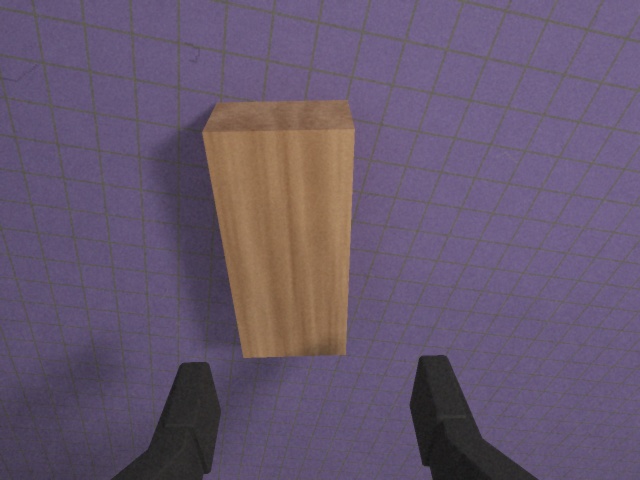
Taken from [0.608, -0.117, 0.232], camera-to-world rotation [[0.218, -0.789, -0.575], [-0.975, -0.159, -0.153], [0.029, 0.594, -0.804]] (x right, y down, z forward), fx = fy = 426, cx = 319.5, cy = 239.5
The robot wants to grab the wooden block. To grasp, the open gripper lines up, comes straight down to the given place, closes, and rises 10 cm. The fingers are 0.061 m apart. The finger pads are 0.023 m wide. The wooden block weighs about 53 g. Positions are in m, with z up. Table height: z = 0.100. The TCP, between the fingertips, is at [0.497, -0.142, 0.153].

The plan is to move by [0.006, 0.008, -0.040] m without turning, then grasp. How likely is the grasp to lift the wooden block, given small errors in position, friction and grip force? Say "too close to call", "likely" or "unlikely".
likely
